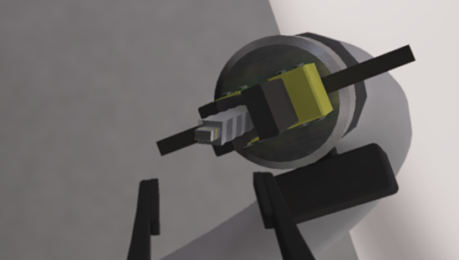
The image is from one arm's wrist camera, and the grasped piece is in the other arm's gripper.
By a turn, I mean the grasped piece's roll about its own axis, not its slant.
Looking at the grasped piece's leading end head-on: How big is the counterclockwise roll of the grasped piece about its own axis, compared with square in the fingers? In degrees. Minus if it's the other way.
-25
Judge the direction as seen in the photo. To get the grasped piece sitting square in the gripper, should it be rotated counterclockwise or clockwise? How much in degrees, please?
25° counterclockwise
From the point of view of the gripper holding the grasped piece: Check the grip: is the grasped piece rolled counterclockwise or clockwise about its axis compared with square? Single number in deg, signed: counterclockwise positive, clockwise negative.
25
